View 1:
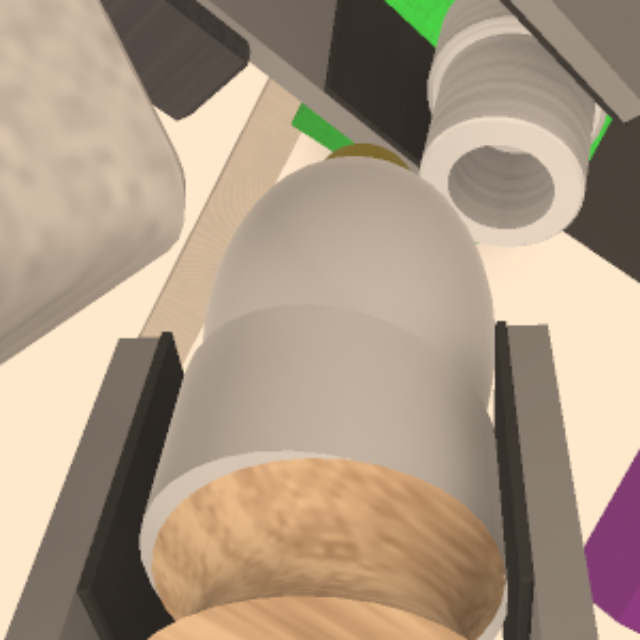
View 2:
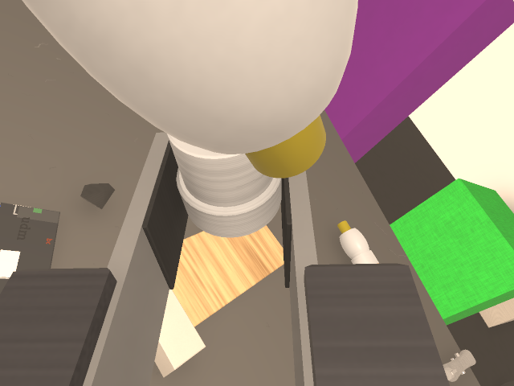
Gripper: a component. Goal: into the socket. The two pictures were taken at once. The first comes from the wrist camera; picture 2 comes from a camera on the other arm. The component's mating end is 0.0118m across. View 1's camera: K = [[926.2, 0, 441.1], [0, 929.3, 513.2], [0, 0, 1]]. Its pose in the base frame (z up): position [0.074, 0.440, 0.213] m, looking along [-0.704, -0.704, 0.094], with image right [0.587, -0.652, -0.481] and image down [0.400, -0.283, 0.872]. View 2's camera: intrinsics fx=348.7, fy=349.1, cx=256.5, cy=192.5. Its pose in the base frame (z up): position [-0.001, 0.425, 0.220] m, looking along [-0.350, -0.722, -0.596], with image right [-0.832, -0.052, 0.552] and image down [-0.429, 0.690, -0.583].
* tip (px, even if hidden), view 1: [365, 191]
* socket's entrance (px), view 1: [500, 189]
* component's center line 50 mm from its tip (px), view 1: [337, 506]
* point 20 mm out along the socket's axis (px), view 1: [475, 327]
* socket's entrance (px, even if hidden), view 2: [219, 116]
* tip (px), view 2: [287, 145]
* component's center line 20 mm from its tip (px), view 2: [231, 32]
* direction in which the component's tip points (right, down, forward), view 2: [0.36, 0.47, 0.80]
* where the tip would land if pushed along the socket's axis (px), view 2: [287, 158]
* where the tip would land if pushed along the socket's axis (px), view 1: [370, 173]
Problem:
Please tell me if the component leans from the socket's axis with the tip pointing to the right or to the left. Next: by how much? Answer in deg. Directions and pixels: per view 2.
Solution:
right, 19°
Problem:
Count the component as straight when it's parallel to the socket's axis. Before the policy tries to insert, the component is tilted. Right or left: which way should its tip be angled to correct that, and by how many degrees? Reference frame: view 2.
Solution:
Left, 19 degrees
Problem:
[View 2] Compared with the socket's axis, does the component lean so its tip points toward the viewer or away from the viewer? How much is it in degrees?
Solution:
away, 4°
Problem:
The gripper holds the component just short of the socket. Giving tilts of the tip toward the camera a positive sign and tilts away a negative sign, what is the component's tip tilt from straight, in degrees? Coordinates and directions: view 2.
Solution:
-4°
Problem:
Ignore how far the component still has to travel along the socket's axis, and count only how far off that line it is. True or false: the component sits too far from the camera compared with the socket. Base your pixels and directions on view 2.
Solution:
False
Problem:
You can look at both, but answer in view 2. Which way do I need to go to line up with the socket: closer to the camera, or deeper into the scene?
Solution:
Deeper into the scene.
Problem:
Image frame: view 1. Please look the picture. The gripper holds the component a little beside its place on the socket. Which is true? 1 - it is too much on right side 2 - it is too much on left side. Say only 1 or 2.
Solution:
2
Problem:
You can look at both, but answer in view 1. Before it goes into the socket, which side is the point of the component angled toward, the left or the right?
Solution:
It's angled toward the left.
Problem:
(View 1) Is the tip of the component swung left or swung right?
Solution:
It's swung left.
